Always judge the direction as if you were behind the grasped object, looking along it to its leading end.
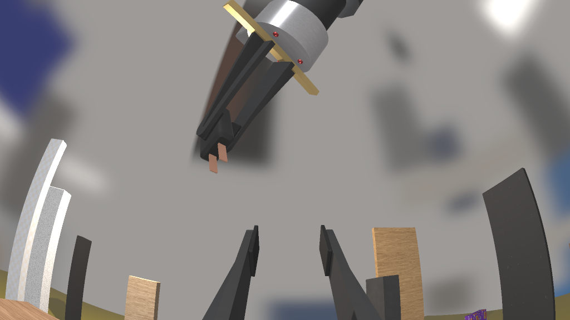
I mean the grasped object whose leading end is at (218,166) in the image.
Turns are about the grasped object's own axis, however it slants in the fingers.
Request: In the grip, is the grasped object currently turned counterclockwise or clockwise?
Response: clockwise
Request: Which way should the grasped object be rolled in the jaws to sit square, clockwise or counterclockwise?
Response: counterclockwise
